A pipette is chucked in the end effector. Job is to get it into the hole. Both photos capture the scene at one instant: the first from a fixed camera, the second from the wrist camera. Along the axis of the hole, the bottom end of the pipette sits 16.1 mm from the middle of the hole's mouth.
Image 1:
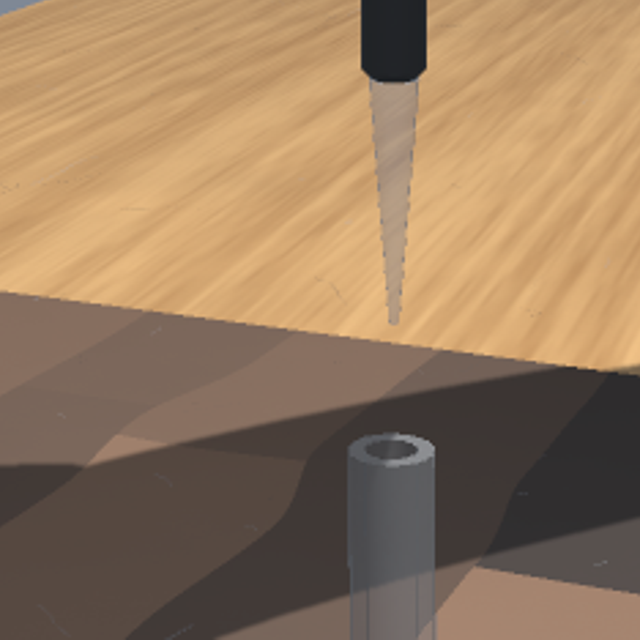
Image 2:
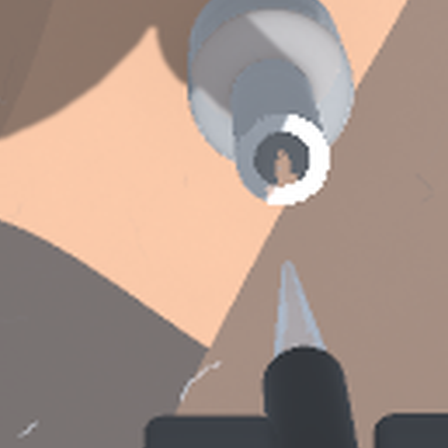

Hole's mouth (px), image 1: [391, 449]
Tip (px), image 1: [394, 323]
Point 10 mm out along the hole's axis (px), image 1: [390, 360]
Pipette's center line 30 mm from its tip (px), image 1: [394, 41]
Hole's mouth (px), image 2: [282, 159]
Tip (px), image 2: [287, 267]
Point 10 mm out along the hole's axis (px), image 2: [286, 185]
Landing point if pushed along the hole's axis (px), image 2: [280, 218]
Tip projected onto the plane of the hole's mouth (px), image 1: [394, 471]
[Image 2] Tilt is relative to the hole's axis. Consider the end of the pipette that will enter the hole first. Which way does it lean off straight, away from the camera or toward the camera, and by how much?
Toward the camera, 2°
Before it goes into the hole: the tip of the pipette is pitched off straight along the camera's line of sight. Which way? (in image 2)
Toward the lens
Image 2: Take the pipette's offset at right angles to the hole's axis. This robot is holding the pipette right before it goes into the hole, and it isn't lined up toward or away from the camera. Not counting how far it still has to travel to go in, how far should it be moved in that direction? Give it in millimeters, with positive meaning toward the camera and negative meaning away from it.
+6.1 mm
